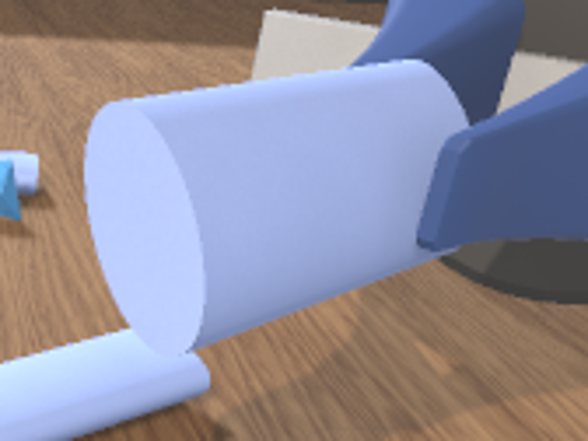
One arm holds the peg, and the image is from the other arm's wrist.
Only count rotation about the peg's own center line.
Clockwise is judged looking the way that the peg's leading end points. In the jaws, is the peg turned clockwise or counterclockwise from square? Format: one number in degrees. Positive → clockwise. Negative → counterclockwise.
29
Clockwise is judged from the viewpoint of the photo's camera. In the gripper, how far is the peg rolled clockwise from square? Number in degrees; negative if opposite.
-29
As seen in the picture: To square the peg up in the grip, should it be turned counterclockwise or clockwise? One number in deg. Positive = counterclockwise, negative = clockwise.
-29
